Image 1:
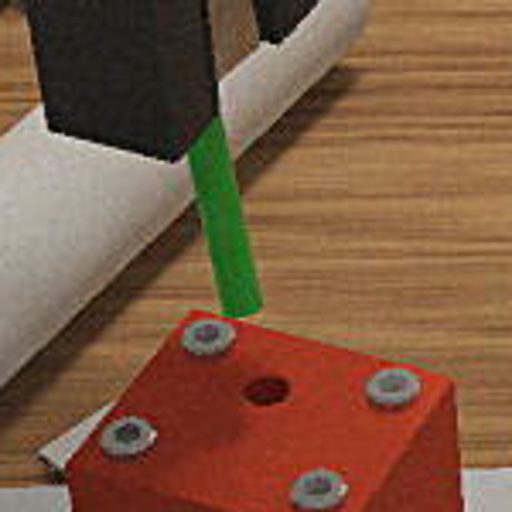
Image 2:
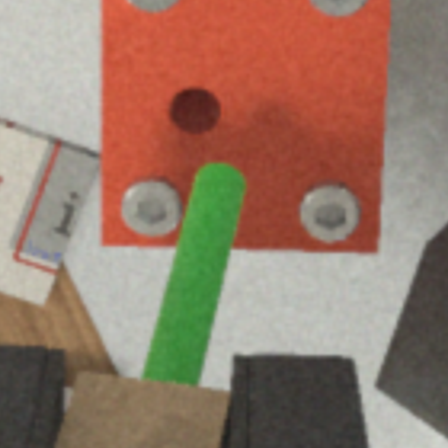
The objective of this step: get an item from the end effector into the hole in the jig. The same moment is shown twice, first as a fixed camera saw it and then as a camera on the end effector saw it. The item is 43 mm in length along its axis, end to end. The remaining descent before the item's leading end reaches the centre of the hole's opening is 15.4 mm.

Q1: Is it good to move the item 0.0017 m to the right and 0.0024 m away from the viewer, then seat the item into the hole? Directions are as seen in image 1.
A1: No. Tilt the item's rear end 5 degrees to the right and 14 degrees toward the viewer, pivoting on its tip. Then make that move, and slide it straight in.
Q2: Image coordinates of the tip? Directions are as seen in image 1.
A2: [243, 307]
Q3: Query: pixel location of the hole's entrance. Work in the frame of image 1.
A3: [267, 389]
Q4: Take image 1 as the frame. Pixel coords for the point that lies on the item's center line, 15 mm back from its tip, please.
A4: [217, 196]
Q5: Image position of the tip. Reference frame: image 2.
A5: [220, 183]
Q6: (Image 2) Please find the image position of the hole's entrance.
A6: [195, 112]
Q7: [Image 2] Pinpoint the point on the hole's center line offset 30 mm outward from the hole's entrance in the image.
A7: [184, 258]
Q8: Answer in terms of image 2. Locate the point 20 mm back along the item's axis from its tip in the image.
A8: [183, 330]
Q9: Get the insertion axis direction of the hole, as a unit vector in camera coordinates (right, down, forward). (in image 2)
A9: [0.03, -0.27, 0.96]
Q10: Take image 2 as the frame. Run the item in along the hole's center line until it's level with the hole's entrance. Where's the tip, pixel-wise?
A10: [223, 113]
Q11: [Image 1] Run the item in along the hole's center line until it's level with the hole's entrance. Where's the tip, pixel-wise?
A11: [254, 404]
